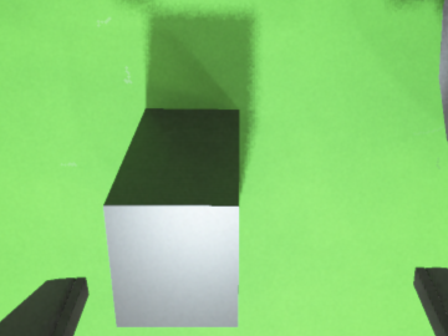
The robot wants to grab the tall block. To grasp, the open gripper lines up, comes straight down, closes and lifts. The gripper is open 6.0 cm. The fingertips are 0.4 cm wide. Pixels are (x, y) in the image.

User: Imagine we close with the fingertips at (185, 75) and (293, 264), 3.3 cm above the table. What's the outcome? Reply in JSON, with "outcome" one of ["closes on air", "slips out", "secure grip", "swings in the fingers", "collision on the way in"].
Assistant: {"outcome": "slips out"}
